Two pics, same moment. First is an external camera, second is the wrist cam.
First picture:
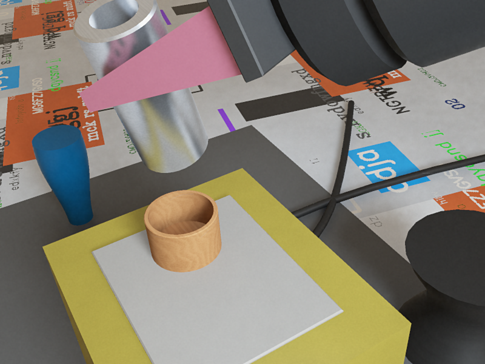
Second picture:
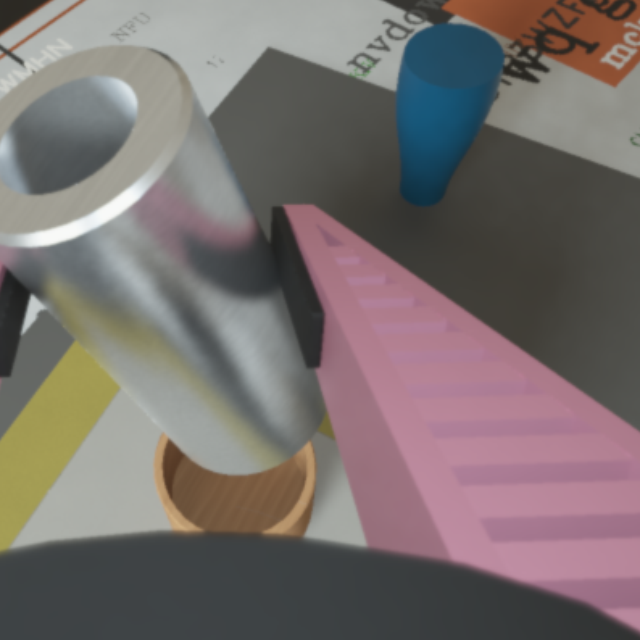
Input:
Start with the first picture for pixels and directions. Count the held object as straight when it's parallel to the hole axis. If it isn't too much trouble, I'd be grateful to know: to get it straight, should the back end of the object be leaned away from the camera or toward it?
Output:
Away
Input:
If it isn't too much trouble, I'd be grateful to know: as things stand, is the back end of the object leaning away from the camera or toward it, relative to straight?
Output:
Toward
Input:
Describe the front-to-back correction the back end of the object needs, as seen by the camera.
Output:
Leaning away from the camera
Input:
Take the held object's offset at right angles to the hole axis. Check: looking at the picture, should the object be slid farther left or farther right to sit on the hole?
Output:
Farther left
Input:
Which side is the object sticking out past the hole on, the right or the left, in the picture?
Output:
right
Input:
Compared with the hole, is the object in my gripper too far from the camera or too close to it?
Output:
It's too far from the camera.
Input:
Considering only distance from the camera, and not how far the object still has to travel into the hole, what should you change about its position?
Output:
Move it closer to the camera
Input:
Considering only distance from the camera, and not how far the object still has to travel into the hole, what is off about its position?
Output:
It is too far from the camera
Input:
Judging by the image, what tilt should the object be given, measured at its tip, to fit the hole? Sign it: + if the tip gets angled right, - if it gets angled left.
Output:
-12°
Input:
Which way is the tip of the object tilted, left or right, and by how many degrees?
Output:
Right, 12 degrees
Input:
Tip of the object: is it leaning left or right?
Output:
Right.
